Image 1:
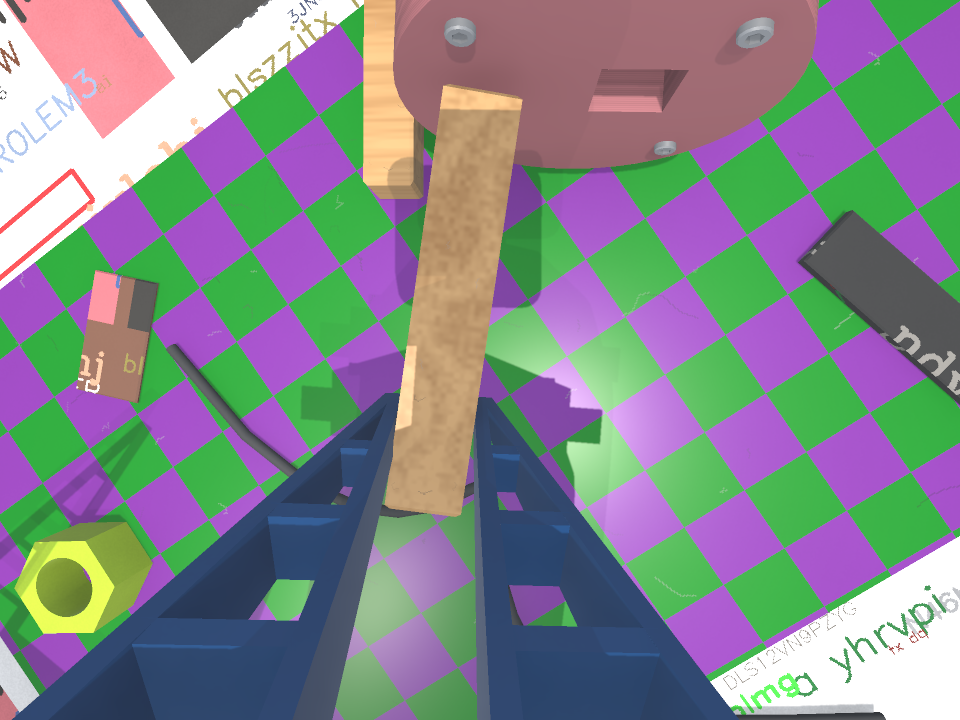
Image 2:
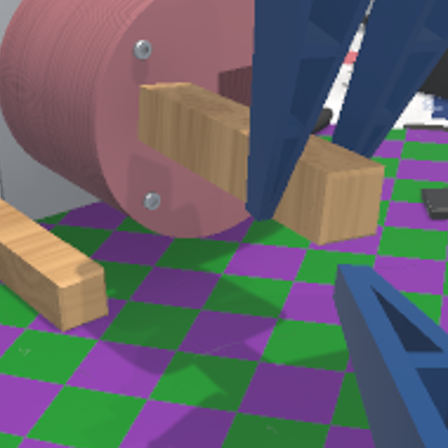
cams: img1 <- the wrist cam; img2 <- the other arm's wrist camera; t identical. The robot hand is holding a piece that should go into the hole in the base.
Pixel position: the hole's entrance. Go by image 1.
[634, 92]

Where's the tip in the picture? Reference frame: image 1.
[481, 106]

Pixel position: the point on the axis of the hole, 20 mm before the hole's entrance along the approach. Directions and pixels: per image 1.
[628, 185]

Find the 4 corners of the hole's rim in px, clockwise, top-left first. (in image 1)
[601, 69], [689, 69], [661, 112], [588, 111]

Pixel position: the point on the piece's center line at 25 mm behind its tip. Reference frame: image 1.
[465, 222]

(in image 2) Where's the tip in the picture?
[161, 109]

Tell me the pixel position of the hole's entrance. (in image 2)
[240, 94]

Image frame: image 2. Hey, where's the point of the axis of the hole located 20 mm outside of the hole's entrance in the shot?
[281, 107]

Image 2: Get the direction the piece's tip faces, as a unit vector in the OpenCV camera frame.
[-0.49, -0.31, 0.82]

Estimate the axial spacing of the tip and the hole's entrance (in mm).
5

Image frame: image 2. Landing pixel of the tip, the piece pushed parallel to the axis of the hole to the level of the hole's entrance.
[152, 106]

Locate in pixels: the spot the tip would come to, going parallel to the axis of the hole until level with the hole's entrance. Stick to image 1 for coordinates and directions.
[483, 83]

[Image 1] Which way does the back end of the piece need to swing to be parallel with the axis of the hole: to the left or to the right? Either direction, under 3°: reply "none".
right

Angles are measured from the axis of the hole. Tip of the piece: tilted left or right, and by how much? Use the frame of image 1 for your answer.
Right by 5.5°

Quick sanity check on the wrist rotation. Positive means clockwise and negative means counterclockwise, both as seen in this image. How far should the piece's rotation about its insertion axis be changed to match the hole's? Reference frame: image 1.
-6.9°

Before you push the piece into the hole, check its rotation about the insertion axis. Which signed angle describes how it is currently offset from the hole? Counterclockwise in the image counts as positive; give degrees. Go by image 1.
-6.9°

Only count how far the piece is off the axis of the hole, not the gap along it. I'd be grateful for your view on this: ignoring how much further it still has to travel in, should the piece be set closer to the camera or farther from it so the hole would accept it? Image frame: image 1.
farther

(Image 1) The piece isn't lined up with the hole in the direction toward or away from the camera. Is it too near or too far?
Too near

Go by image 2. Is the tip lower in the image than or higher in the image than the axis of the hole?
lower

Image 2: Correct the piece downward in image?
No
